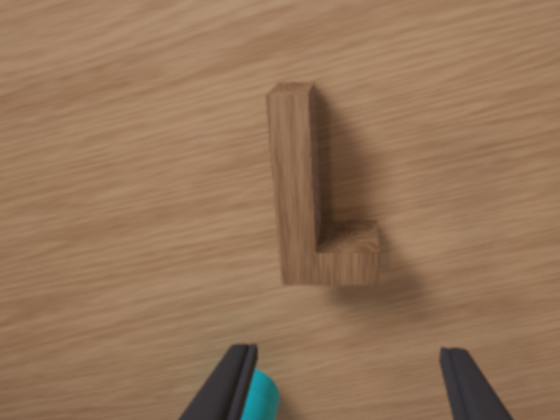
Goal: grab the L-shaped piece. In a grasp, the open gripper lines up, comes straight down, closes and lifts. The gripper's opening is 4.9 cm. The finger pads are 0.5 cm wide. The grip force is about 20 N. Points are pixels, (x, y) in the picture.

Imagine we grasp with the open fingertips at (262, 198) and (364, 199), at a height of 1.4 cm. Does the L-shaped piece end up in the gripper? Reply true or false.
true
